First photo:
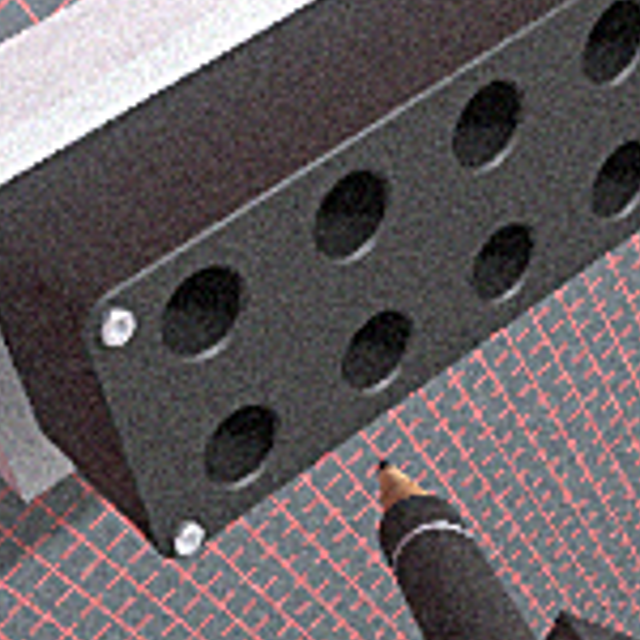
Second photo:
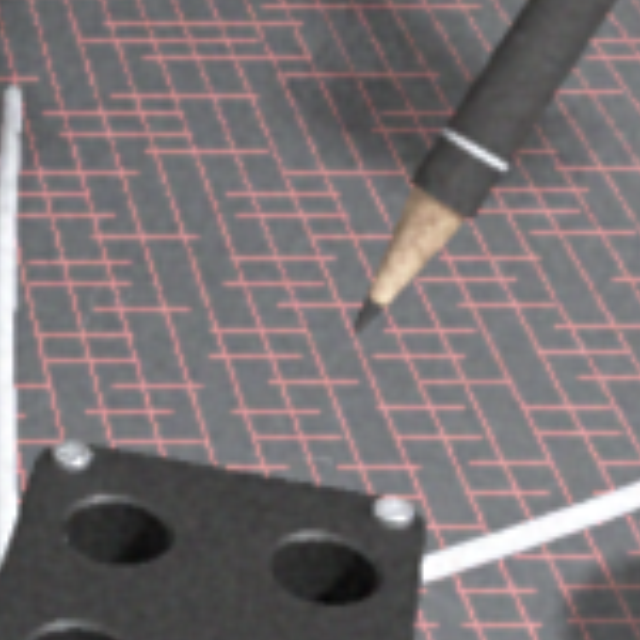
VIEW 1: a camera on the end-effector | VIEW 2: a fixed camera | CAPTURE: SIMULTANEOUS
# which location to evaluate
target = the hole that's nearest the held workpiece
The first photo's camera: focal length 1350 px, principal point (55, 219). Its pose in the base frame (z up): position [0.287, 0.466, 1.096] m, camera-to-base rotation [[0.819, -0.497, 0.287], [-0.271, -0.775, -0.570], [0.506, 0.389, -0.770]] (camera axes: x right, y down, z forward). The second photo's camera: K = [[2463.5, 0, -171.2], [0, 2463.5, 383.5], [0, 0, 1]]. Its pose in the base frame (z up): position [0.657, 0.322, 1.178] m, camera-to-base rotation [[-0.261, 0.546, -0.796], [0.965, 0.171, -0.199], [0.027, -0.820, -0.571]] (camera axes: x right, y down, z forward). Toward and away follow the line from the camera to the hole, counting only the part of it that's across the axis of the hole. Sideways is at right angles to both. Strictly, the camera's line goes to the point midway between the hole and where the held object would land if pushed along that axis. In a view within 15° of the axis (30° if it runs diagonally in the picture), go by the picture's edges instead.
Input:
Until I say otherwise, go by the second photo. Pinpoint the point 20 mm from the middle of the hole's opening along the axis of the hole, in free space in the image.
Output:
(344, 459)
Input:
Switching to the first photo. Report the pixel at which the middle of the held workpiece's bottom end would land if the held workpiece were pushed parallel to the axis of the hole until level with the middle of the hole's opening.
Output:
(202, 325)
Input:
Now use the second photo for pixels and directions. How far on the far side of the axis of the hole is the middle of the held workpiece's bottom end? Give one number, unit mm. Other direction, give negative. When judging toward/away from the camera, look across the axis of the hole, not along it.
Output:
0.9
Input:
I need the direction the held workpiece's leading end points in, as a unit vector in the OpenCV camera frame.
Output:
[-0.50, 0.84, 0.23]
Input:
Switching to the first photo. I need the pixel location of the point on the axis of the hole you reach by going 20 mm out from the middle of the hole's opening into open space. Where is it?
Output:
(285, 374)
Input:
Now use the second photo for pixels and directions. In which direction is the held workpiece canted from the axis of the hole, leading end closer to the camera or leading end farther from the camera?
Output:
closer
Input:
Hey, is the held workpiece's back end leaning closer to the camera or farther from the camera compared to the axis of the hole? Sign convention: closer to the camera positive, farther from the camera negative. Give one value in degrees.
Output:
-26
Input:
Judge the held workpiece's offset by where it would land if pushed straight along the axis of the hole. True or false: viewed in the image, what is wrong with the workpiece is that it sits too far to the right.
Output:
False
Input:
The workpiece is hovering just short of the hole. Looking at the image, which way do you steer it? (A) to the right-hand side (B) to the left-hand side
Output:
A
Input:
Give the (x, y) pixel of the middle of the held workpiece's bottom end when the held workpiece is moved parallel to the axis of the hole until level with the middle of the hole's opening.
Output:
(314, 561)
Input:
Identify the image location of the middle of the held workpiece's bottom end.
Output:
(355, 332)
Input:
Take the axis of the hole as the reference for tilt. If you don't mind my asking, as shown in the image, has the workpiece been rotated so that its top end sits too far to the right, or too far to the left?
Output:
Its top end sits 22° too far to the right.
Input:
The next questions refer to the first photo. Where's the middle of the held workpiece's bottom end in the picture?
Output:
(380, 460)
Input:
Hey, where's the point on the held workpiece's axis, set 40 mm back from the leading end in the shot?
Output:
(462, 610)
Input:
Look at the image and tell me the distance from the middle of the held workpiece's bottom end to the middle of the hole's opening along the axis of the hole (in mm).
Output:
41.1 mm
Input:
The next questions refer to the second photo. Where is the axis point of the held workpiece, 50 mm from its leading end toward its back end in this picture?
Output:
(557, 21)
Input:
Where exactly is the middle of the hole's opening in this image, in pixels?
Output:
(324, 567)
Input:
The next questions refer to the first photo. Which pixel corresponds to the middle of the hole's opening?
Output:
(204, 314)
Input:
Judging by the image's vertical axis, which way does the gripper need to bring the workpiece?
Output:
Up
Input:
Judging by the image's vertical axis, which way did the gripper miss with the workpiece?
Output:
Down
